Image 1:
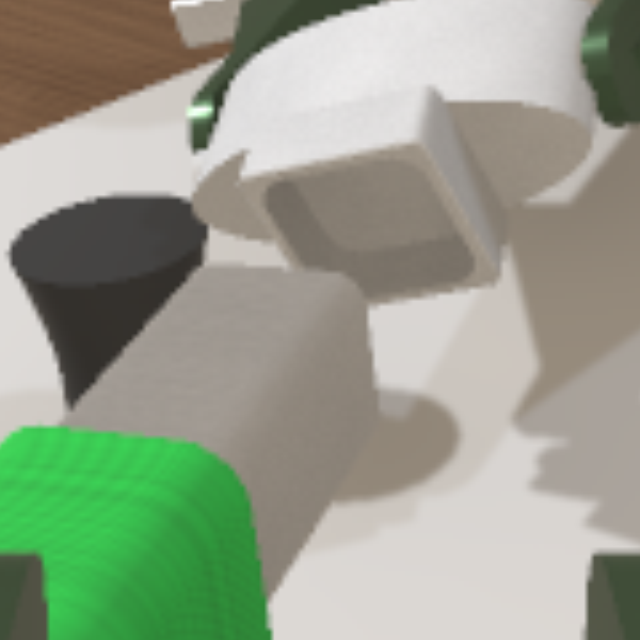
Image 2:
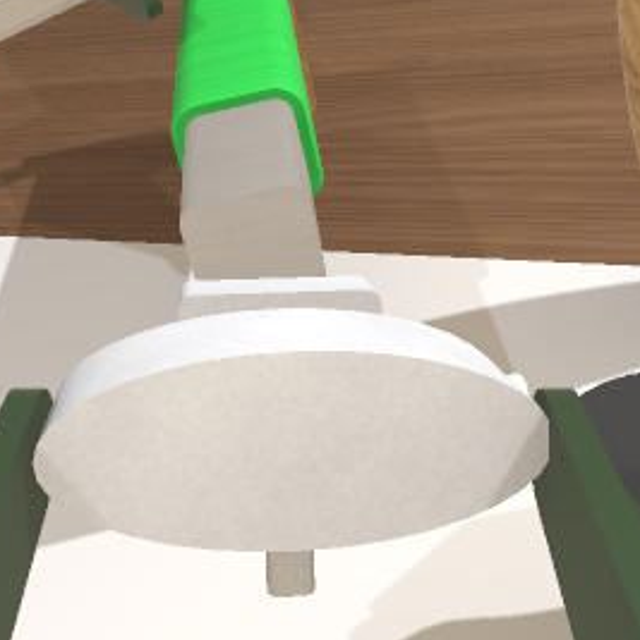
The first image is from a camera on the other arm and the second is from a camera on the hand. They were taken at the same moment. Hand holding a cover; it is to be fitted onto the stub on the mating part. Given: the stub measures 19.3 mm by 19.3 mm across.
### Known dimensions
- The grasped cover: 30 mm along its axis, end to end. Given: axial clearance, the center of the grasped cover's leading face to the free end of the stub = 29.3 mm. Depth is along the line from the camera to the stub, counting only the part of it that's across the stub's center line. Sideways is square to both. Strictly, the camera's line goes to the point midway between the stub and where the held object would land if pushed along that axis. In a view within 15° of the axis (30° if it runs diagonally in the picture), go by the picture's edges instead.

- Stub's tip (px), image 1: (284, 352)
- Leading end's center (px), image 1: (369, 232)
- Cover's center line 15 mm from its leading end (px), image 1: (390, 142)
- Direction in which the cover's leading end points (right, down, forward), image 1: [-0.20, 0.65, -0.73]
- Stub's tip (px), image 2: (254, 252)
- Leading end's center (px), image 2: (275, 372)
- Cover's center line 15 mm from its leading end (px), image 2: (286, 407)
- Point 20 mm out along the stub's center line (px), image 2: (258, 326)
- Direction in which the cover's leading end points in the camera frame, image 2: [-0.10, -0.02, 1.00]
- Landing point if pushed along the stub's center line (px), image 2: (266, 256)
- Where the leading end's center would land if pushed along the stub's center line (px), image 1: (271, 360)
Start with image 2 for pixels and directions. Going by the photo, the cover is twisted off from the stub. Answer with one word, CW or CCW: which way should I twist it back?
CCW
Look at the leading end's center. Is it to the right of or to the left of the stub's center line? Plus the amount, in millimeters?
2 mm right
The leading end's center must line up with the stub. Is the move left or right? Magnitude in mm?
2 mm left
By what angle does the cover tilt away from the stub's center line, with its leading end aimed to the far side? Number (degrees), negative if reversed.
+20
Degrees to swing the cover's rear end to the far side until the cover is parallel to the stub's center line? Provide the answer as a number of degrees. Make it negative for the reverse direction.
+20
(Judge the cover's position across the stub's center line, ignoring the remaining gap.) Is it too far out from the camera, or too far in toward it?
Too far out from the camera, 1 mm.
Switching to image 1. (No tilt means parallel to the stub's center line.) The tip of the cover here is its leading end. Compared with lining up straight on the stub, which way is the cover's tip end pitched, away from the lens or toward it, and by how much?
Away from the lens, 11°
